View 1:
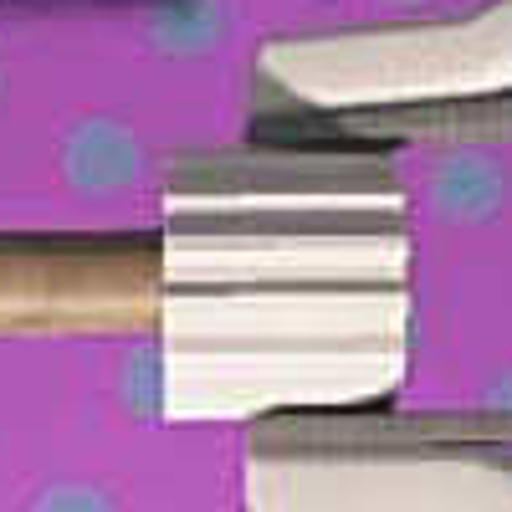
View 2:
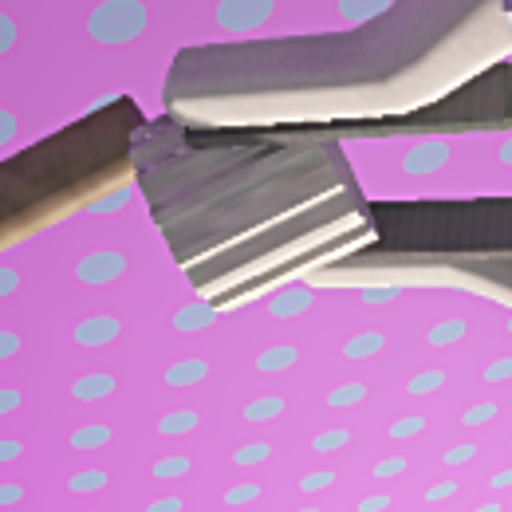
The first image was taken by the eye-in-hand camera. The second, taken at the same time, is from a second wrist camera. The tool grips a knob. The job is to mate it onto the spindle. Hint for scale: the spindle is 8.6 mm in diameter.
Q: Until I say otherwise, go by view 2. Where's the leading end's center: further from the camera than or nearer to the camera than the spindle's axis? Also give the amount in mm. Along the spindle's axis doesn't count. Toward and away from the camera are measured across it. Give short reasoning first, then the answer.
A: View 2: leading end at [179, 221], spindle at [144, 130]
View 1: leading end at [165, 283], spindle at [163, 281]
Let g be the gap along the axis, d the offset away from view 2's camera, and s the offset downward in view 2
s ≈ 9.8 mm
In view 2 it looks -1.1 mm out along the axis: 0.98 g + 0.2 d - 0.01 s = -1.1
In view 1 it looks 0.1 mm across the axis (down is positive): 0.83 d + 0.56 s = 0.1
Solving: g = 0.3 mm, d = -6.5 mm
=> 6.5 mm nearer
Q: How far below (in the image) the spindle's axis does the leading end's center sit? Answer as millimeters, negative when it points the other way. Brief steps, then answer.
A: Leading end at [179, 221], spindle at [144, 130]
Gap along the axis ≈ 0.2 mm
Pushed straight on, it lands at [177, 222]
Its miss has a component of 96.3 px toward the bottom of the picture
Scale that way ≈ 9.79 px/mm
Offset = 96.3 / 9.79 = 9.8 mm
=> 9.8
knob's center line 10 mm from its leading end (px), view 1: [297, 281]
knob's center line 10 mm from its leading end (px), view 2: [267, 176]
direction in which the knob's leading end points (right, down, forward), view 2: [-0.87, 0.42, 0.26]
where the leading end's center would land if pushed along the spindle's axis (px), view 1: [162, 283]
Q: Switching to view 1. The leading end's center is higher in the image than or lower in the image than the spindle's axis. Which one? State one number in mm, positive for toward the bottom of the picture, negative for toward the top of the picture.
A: 0.1
